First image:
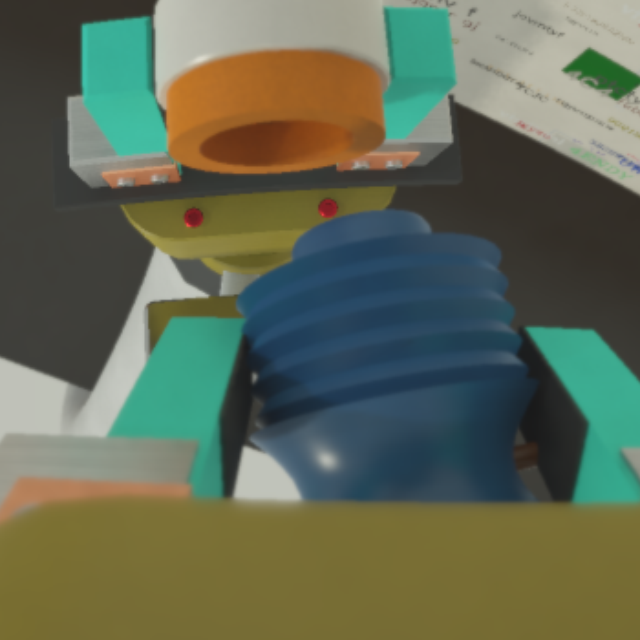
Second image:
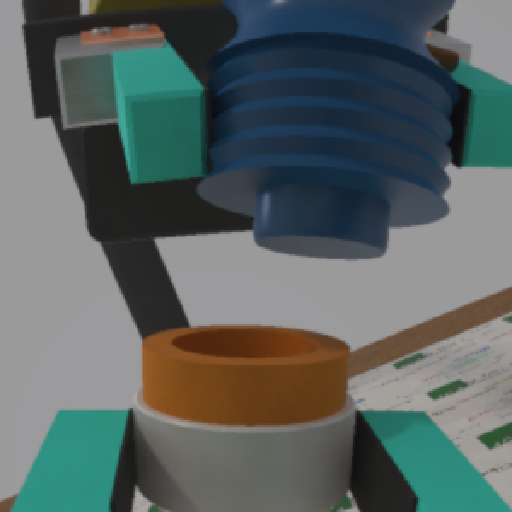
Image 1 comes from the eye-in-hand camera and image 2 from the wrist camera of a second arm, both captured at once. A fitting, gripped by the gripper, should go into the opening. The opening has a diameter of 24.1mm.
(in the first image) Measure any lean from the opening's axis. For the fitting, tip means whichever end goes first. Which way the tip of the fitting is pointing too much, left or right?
It points too much to the left.
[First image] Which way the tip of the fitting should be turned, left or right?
It should be turned to the right.
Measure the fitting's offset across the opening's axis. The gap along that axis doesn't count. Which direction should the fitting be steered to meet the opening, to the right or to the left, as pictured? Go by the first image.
It should be steered to the left.
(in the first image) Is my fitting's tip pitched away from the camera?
Yes.
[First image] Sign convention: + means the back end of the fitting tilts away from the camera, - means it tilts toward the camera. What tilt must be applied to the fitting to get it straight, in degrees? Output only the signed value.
+11
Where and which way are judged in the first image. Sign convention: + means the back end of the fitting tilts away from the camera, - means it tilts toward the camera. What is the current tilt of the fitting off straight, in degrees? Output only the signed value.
-11
